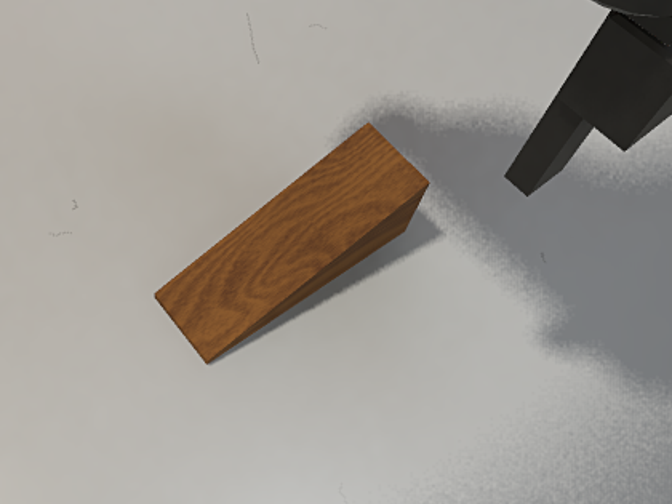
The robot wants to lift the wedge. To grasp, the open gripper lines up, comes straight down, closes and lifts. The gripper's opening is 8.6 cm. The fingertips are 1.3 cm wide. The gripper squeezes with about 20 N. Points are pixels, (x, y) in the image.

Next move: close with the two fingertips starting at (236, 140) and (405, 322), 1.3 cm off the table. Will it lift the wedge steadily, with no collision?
Yes
